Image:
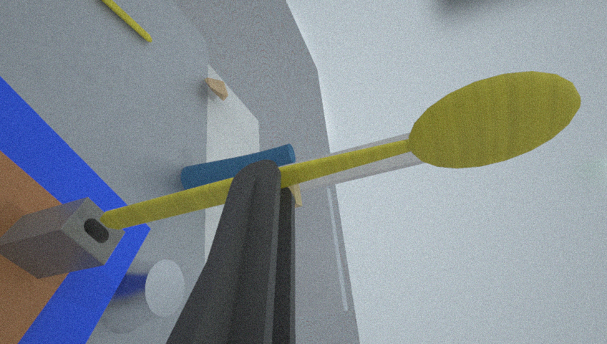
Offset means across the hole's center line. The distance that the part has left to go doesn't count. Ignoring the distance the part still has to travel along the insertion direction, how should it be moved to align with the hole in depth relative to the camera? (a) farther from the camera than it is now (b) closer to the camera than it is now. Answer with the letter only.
a
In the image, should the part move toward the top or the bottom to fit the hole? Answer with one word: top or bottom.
bottom
